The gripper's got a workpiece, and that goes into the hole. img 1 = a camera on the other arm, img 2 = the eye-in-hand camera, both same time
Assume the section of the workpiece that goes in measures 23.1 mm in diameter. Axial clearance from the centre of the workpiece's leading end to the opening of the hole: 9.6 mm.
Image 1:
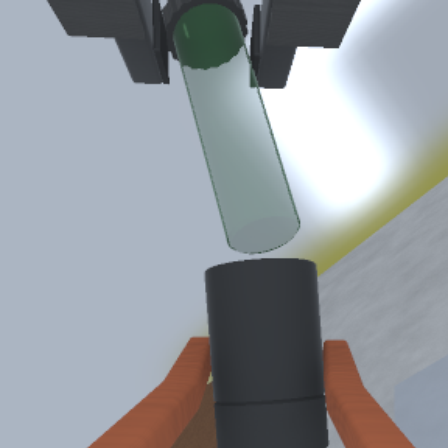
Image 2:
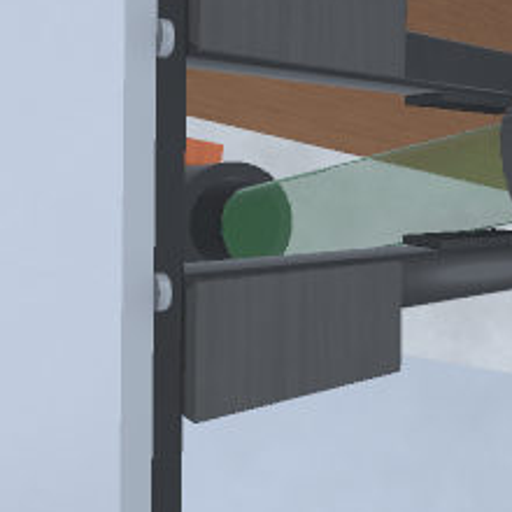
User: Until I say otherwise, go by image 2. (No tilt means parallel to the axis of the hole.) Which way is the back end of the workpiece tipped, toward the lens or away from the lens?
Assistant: Away from the lens
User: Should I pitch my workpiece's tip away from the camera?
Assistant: Yes.
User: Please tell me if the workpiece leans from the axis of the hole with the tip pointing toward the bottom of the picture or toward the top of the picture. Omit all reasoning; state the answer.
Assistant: down
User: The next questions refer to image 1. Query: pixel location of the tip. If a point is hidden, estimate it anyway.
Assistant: (264, 236)
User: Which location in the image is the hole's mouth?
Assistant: (260, 268)
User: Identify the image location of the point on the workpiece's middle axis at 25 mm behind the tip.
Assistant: (245, 167)
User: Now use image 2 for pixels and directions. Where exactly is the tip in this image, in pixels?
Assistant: (253, 230)
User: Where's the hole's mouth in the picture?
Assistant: (237, 223)
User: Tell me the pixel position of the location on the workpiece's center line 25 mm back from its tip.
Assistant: (331, 213)
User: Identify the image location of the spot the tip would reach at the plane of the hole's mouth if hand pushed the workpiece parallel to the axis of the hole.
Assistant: (234, 230)
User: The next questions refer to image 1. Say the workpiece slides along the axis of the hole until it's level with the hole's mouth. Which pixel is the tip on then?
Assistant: (267, 267)
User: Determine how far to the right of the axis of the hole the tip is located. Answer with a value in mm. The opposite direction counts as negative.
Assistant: 2.0
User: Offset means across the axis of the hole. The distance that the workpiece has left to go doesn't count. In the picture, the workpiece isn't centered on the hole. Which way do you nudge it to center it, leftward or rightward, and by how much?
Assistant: Leftward, 2.0 mm
